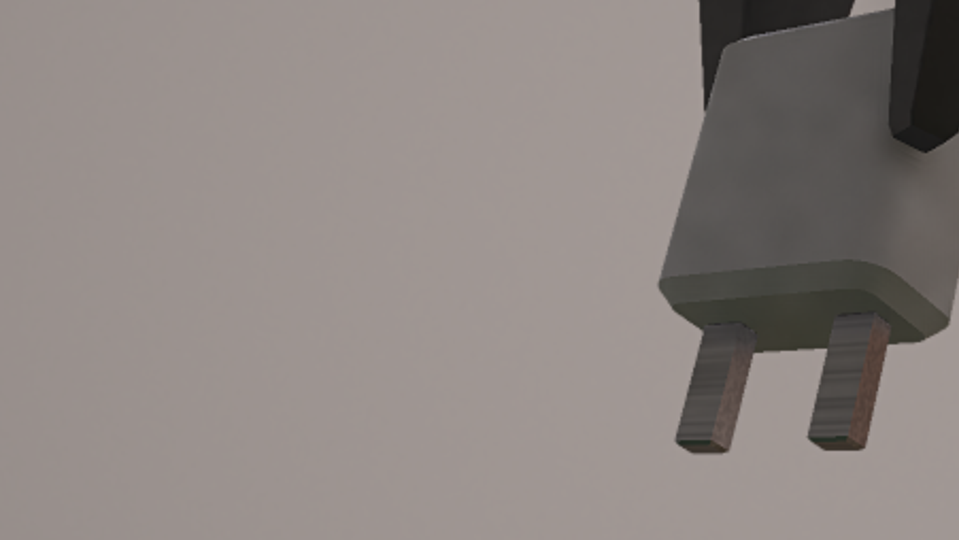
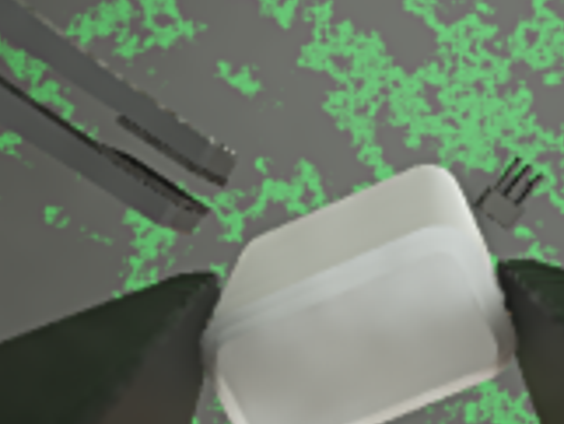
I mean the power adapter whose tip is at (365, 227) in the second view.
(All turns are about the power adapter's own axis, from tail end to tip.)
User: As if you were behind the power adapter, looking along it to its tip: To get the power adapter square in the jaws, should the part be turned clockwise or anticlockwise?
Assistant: Clockwise
